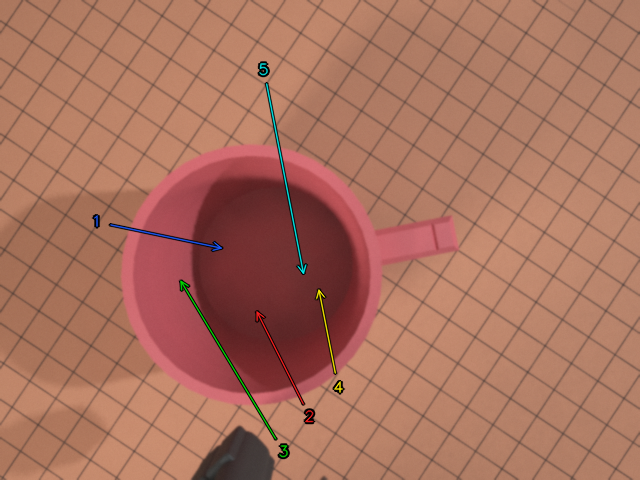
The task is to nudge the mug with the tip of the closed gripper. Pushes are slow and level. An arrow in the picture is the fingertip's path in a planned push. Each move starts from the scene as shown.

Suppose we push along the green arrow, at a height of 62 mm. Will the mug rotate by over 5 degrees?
Yes.

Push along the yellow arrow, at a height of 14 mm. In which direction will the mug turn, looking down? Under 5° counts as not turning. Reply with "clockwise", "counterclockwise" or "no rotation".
counterclockwise
